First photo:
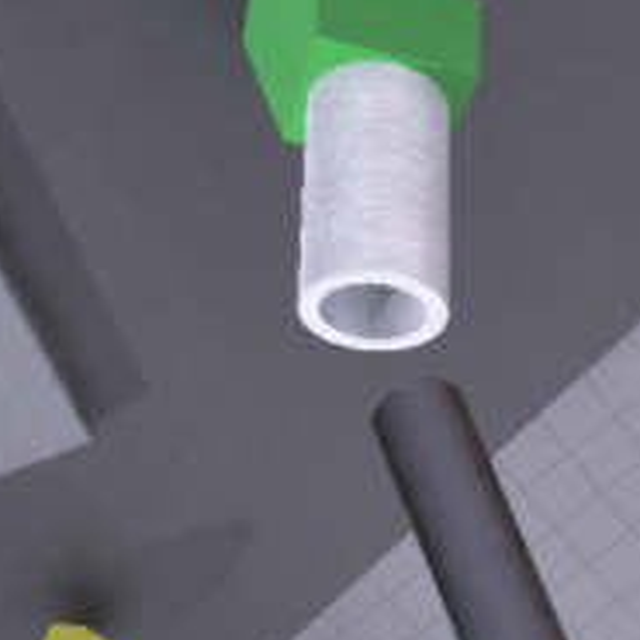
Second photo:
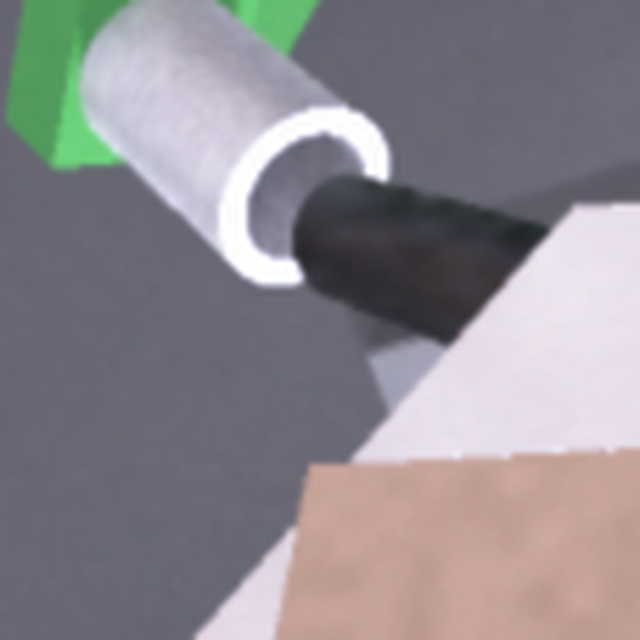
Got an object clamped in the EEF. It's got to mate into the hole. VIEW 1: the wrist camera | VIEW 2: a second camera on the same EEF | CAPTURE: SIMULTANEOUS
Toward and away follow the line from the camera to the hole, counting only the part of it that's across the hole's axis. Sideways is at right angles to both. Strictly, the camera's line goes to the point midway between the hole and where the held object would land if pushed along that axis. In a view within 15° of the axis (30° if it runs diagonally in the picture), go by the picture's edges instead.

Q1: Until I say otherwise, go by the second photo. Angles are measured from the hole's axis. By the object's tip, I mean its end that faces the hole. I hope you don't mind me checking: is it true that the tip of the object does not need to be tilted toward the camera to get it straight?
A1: No

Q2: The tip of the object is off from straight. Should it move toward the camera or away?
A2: toward

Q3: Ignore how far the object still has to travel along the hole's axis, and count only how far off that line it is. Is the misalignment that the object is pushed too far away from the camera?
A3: No

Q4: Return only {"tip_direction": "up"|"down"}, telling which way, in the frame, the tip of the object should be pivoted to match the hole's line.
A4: {"tip_direction": "up"}
